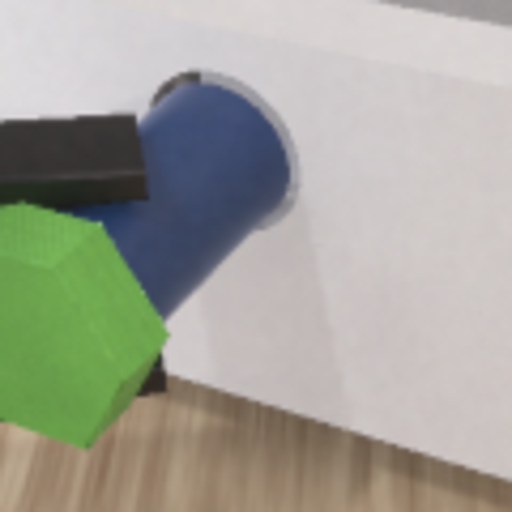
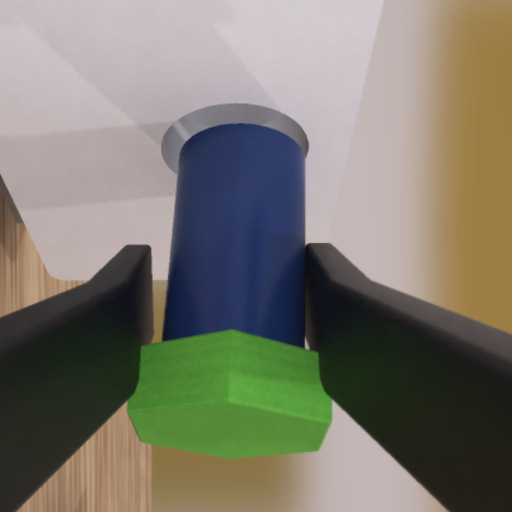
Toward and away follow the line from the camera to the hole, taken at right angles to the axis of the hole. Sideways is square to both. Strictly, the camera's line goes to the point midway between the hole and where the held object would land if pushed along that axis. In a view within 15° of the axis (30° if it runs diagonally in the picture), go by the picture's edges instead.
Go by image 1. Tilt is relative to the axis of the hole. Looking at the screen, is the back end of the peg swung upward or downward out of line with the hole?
downward
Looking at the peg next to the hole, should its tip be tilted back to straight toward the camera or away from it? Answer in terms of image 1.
Its tip should be tilted back away from the camera.
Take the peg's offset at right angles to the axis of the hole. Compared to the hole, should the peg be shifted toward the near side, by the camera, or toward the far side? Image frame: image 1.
Toward the far side, 2 mm.
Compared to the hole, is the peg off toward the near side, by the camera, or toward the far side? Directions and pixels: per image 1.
Toward the near side, 2 mm.
